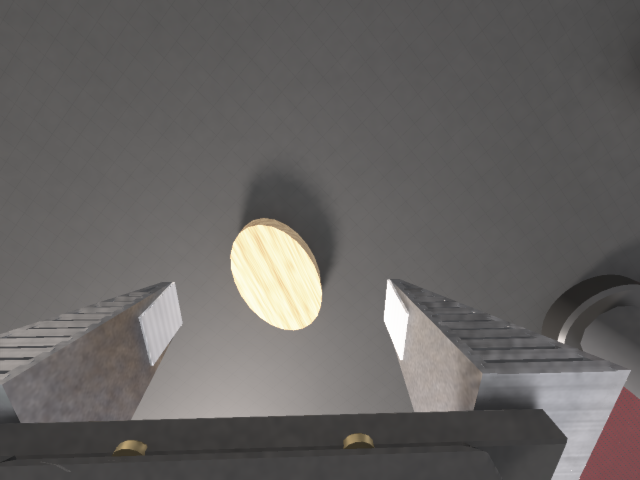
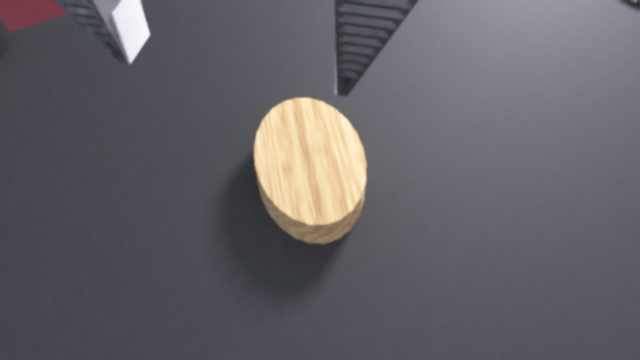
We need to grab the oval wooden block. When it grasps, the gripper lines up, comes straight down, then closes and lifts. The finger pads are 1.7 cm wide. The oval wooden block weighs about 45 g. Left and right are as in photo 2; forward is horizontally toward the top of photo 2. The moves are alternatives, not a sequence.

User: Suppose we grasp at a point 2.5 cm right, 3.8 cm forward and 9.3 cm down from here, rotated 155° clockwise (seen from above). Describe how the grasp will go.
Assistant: The fingers miss it, and close on air.

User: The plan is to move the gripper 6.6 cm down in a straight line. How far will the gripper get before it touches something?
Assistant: All the way

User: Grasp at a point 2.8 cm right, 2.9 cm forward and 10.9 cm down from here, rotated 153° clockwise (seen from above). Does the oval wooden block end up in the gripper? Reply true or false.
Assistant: true

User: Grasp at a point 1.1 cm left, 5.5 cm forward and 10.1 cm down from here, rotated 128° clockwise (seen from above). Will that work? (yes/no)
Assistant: no

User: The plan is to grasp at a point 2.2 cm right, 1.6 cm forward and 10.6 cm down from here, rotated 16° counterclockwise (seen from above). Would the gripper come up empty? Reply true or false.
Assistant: false

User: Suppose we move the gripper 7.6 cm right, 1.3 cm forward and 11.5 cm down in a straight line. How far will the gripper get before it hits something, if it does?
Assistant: About 11.7 cm
